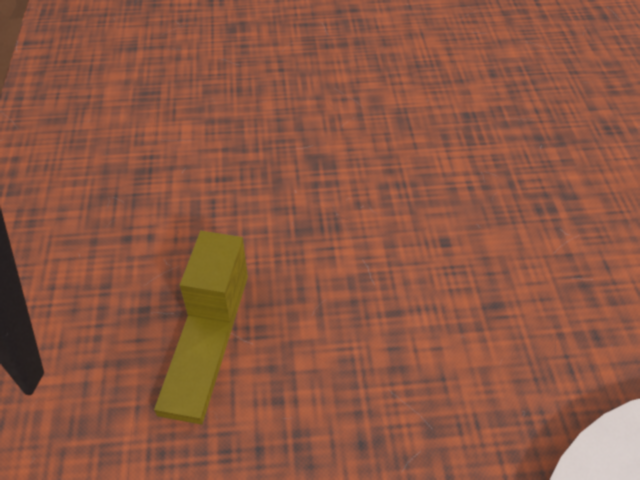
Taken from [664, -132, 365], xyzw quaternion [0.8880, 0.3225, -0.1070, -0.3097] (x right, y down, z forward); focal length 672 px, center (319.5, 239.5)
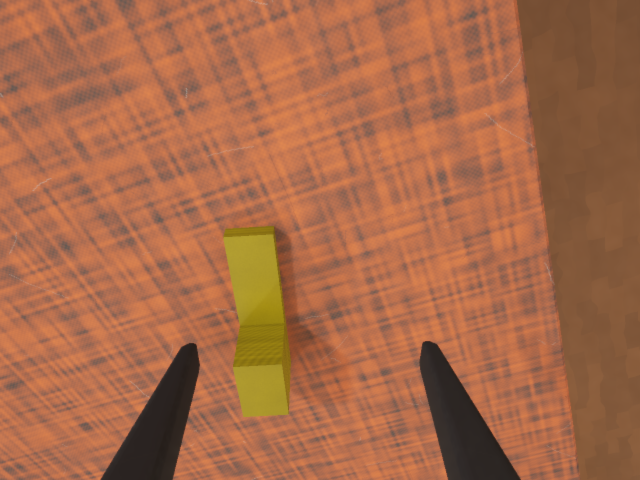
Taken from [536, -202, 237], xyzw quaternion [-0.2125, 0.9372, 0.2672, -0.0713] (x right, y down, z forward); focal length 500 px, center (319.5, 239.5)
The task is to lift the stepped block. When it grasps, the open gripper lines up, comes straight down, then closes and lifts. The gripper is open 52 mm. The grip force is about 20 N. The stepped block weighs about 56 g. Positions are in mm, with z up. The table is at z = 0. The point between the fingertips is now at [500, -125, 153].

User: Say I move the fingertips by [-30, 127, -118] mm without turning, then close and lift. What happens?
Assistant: It's held firmly, and lifts cleanly.
